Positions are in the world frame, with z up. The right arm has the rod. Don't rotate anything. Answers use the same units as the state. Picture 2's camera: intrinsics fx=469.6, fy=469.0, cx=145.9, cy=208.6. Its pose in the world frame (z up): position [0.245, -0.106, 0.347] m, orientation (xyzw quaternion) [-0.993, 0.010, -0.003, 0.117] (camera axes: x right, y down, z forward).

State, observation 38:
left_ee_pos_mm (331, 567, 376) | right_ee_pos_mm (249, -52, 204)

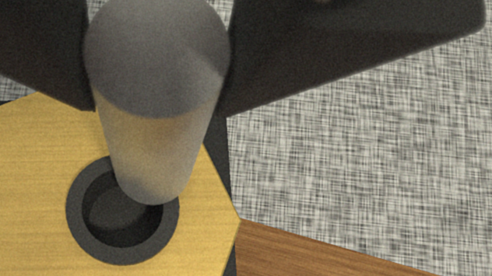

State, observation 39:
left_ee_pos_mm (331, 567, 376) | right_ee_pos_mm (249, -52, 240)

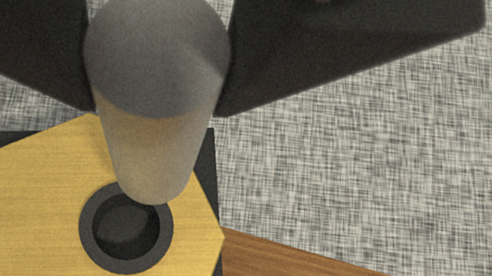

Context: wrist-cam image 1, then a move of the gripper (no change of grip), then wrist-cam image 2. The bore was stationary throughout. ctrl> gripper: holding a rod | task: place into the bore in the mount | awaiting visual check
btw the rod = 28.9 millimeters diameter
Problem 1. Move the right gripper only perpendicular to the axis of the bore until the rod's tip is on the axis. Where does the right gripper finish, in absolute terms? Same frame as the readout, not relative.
(237, -67, 240)
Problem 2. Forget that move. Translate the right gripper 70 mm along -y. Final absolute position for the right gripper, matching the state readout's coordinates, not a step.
(249, -122, 240)
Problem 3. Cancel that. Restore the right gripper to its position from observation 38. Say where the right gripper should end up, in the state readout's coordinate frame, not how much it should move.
(249, -52, 204)
